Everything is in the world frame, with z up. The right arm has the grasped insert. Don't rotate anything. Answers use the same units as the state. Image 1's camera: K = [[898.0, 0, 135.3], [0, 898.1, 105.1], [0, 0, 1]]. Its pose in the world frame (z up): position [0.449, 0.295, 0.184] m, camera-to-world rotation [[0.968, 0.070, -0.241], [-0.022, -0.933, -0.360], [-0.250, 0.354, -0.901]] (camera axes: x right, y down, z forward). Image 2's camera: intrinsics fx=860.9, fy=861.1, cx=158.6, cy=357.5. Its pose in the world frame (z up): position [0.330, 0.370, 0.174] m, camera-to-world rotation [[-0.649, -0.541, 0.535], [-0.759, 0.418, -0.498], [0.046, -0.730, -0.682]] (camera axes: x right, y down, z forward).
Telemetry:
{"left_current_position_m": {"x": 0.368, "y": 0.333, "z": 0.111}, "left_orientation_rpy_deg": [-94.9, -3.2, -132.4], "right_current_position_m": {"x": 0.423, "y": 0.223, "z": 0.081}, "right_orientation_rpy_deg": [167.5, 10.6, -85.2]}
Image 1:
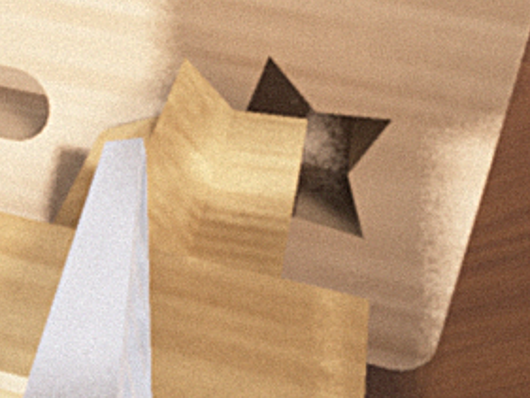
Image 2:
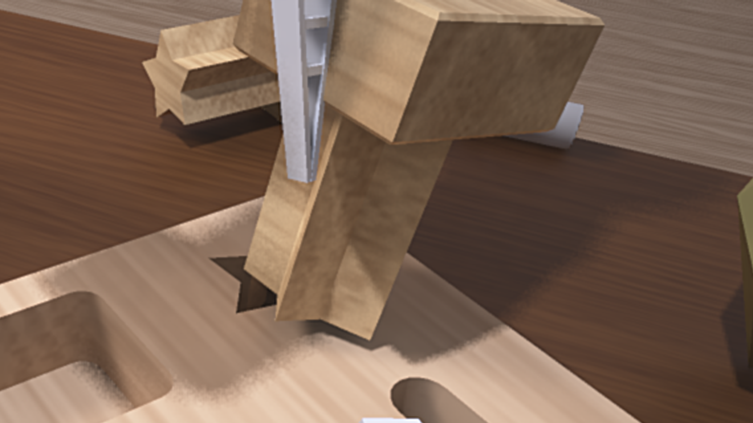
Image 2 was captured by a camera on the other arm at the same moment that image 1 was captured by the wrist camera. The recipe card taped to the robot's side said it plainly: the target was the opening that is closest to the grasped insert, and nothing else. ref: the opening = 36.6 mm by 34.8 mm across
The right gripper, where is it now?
{"x": 0.423, "y": 0.223, "z": 0.081}
